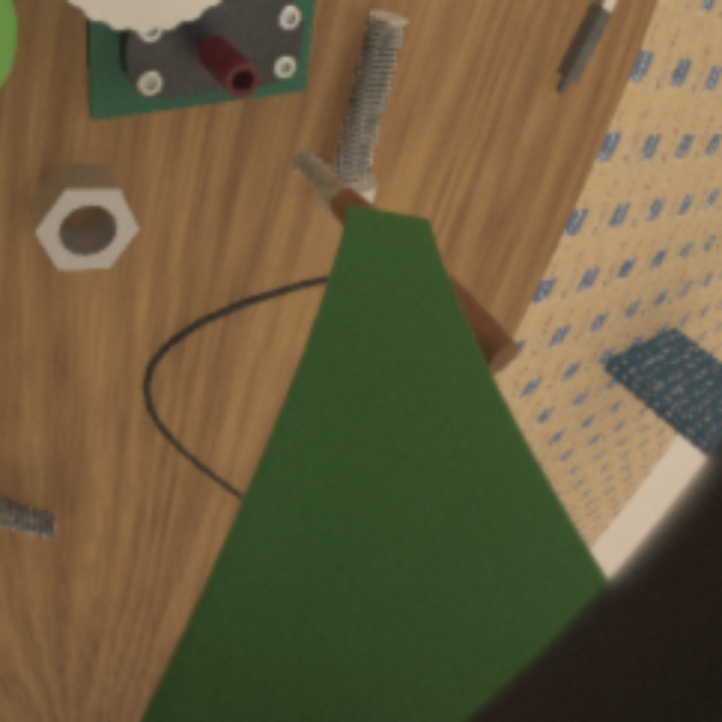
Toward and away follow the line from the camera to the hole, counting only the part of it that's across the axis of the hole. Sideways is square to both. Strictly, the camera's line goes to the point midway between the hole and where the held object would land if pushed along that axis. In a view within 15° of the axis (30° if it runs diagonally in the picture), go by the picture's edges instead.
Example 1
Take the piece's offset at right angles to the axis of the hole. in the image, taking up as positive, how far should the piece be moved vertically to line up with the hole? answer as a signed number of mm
+3.0 mm
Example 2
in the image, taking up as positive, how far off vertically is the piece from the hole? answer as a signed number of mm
-3.0 mm
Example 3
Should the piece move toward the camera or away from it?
toward
